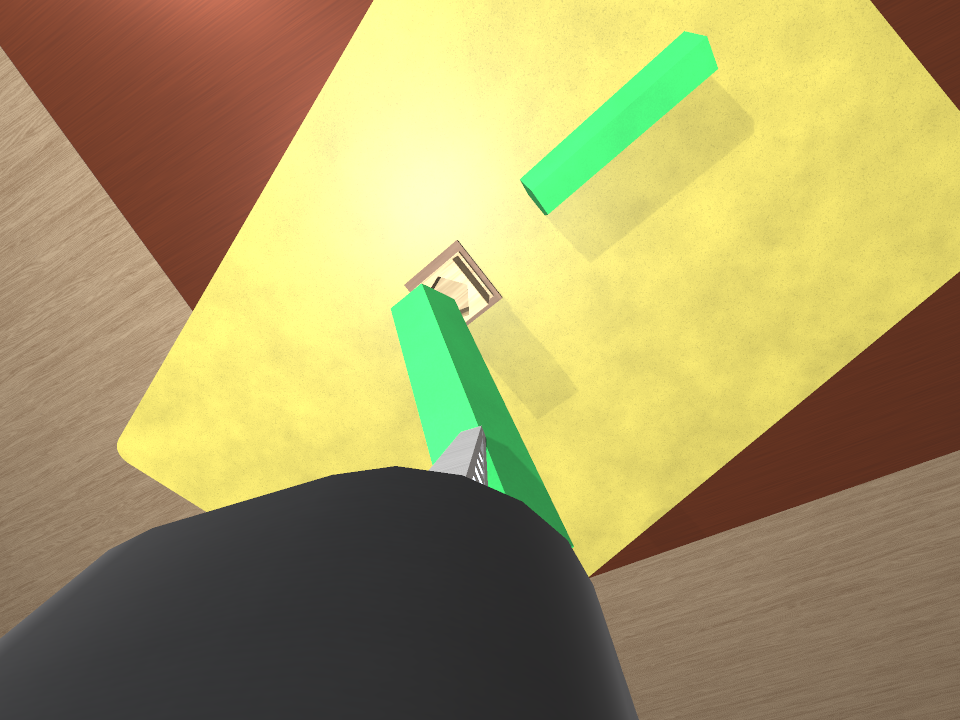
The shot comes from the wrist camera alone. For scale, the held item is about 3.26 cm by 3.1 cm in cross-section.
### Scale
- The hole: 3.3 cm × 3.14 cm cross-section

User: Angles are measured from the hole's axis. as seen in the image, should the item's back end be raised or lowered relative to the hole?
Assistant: it should be raised.
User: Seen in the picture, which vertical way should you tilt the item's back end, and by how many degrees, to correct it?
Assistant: Up, 23°
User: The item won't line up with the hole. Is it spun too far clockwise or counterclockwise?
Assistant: It's spun 19° too far clockwise.
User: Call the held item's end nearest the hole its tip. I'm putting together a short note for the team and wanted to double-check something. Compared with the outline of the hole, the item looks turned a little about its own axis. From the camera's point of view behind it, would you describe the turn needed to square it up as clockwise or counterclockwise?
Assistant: Counterclockwise
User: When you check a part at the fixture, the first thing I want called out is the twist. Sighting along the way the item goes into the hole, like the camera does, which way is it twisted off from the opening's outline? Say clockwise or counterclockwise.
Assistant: clockwise
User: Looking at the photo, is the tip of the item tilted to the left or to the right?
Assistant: To the left.
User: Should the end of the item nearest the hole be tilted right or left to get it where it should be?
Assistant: right
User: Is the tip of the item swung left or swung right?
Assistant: It's swung left.
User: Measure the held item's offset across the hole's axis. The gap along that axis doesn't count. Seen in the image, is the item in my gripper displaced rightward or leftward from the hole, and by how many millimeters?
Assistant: Leftward, 4.0 mm
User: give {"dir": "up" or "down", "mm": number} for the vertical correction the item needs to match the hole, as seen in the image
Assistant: {"dir": "down", "mm": 5.3}
